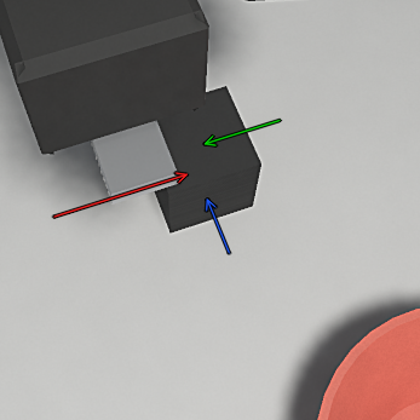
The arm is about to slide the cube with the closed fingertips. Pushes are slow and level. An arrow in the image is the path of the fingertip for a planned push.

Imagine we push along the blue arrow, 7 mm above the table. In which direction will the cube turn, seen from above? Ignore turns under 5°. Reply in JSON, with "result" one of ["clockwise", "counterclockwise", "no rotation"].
{"result": "no rotation"}
